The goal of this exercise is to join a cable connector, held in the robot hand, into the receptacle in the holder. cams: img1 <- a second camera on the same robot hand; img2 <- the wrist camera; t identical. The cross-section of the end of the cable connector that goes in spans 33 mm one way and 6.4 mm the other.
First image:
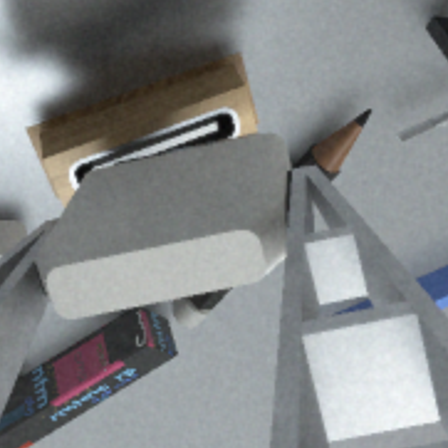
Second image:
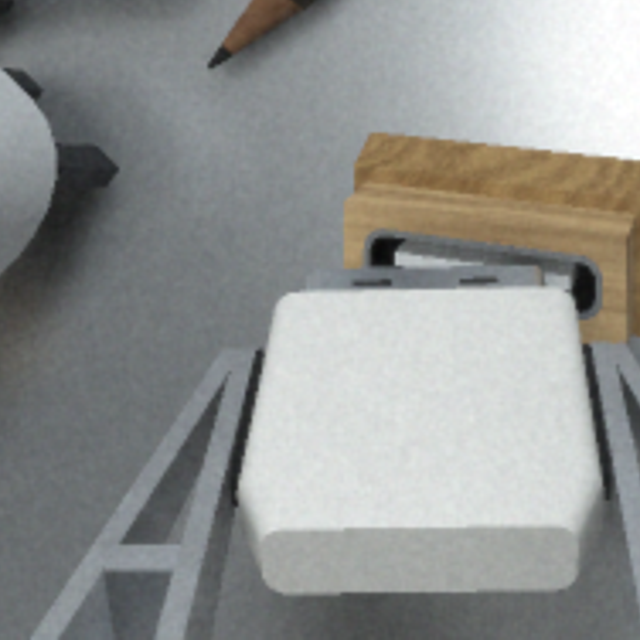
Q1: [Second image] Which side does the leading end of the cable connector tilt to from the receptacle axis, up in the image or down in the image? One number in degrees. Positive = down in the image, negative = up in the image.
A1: -17
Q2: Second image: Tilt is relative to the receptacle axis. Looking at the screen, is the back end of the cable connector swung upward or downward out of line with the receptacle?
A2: downward
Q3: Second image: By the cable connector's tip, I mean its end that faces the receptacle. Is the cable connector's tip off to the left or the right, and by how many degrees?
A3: The left, 16°
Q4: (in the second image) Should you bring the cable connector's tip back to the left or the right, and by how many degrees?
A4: The right, 16°
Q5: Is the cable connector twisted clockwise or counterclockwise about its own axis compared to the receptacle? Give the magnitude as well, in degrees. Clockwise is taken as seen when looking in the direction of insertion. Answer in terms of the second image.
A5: clockwise, 1 degree
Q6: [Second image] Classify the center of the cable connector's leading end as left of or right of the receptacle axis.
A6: left
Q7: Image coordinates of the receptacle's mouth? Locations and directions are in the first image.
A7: [157, 150]
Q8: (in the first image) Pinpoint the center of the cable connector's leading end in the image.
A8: [191, 160]
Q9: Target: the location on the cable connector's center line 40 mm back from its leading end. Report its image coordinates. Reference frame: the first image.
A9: [156, 272]
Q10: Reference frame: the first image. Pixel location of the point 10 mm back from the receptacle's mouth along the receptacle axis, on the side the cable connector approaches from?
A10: [167, 180]
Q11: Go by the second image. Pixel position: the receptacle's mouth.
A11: [479, 273]
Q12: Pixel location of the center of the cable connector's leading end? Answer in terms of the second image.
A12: [426, 284]
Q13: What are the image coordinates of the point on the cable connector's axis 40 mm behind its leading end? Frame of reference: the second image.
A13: [419, 554]
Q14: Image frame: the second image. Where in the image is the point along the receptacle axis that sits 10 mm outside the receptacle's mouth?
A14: [459, 302]
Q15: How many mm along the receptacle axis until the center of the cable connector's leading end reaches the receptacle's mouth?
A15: 6.7 mm
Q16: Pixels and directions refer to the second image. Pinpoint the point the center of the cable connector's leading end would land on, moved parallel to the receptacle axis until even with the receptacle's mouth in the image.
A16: [440, 265]
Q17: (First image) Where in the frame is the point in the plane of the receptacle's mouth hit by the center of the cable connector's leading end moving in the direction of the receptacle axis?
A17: [184, 141]
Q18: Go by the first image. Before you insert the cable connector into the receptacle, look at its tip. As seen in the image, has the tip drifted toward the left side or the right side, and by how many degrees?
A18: The right side, 16 degrees
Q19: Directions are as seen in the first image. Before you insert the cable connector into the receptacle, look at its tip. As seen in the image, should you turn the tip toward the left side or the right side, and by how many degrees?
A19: The left side, 16 degrees
